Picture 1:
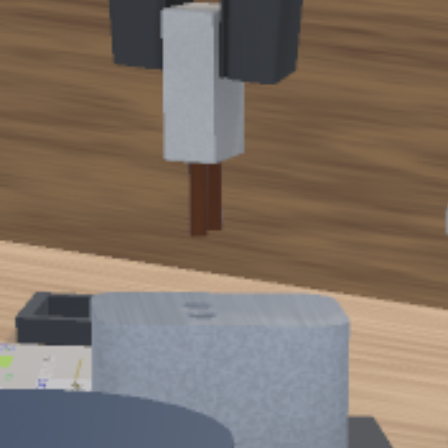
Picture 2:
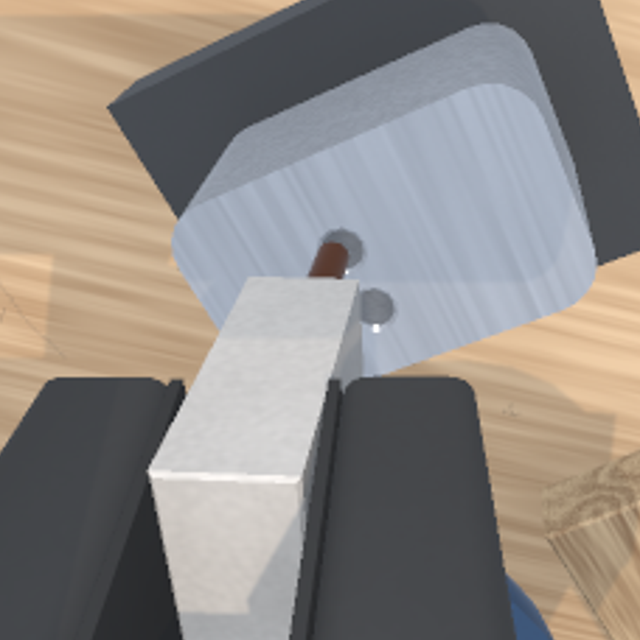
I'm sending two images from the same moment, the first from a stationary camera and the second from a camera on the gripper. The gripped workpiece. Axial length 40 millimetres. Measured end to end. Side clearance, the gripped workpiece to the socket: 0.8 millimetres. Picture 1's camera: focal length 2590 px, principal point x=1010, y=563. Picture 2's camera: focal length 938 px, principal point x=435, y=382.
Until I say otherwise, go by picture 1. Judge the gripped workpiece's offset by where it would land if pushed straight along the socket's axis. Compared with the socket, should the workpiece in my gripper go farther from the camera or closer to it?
It should go closer to the camera.

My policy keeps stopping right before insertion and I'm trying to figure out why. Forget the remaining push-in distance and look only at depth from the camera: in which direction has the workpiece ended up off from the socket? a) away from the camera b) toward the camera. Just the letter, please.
a

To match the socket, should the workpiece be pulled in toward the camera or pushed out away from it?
Pulled in

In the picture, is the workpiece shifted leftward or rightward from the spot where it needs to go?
It's shifted rightward.
